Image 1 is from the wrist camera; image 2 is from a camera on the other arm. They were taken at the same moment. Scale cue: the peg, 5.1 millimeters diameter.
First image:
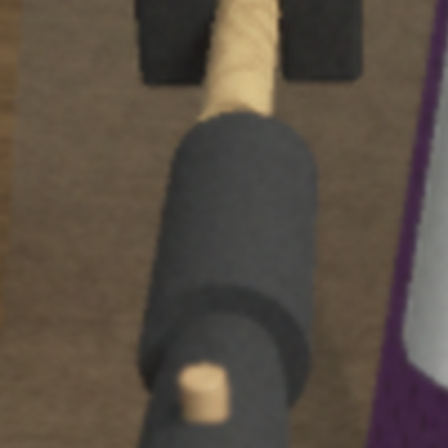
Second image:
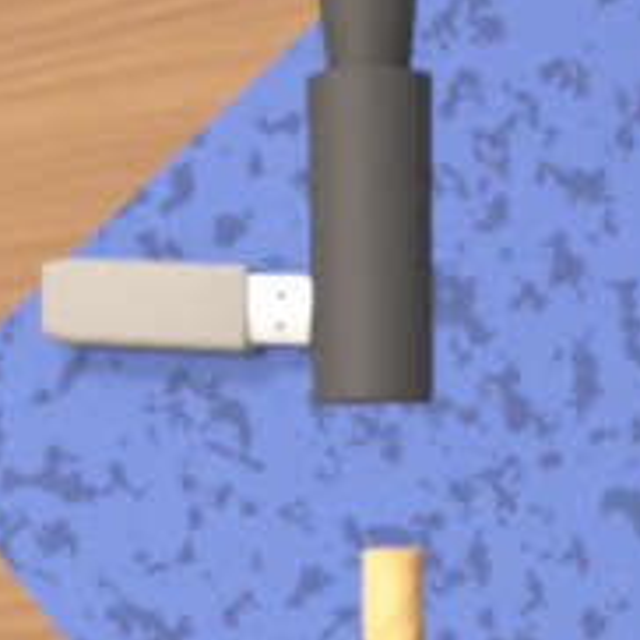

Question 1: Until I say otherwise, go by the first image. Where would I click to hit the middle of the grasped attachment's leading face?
(244, 177)
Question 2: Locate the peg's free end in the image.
(232, 133)
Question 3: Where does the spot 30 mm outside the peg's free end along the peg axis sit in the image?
(206, 341)
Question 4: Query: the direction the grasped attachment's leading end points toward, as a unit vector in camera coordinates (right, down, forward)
[0.00, -0.55, 0.83]
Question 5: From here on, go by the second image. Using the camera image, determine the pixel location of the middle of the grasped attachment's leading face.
(373, 403)
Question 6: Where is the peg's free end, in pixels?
(393, 549)
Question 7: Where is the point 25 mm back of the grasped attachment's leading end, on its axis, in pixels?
(369, 67)
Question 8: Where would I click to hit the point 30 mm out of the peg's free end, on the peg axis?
(389, 163)
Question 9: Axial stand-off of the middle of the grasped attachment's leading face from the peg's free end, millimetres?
12 mm
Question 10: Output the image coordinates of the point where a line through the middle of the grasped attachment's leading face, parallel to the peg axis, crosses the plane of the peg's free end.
(375, 551)
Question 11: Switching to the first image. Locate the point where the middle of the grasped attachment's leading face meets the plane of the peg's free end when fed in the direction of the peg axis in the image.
(252, 106)
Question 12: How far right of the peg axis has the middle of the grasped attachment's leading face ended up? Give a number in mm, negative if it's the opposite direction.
1
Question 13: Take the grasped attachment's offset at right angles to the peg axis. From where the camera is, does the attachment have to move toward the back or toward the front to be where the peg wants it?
back
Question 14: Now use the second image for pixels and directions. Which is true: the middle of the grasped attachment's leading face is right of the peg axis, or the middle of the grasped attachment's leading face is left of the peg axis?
left
